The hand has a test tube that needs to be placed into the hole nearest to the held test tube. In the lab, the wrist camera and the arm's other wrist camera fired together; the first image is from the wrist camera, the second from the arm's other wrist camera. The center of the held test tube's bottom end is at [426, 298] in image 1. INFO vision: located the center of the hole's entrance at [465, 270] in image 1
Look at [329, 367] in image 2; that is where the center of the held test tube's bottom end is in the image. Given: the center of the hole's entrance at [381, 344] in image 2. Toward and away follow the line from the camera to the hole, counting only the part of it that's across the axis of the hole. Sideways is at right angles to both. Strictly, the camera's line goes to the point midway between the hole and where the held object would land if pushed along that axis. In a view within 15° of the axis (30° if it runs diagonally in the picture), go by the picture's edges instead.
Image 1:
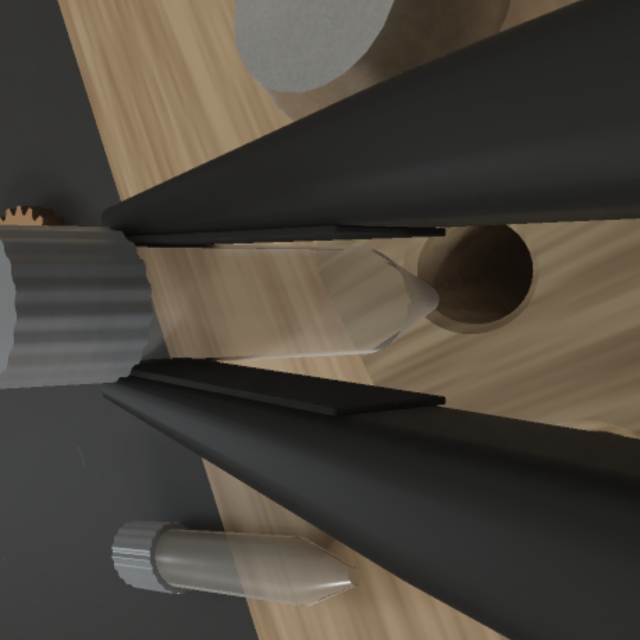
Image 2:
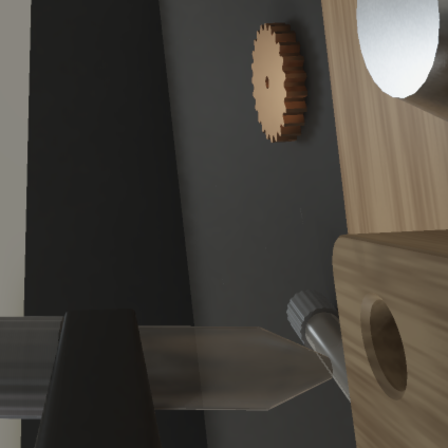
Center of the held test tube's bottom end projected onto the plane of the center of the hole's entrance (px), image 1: [472, 297]
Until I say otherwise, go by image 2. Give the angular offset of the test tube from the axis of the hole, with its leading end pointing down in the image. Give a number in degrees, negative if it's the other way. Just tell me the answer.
3
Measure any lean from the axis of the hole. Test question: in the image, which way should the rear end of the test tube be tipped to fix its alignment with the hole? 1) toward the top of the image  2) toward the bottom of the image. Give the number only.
2
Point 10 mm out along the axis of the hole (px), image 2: [323, 347]
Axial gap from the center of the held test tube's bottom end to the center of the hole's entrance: 9.0 mm
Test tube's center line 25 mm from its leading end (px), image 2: [182, 366]
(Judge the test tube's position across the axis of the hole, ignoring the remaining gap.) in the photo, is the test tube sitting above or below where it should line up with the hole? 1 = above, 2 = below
2
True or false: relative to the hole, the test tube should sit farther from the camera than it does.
False
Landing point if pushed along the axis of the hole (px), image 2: [382, 364]
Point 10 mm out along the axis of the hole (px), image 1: [414, 270]
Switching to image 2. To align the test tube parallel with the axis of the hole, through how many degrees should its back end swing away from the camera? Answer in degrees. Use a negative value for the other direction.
-3
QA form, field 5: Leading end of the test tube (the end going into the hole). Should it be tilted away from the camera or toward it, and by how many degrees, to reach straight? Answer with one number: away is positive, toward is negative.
3°
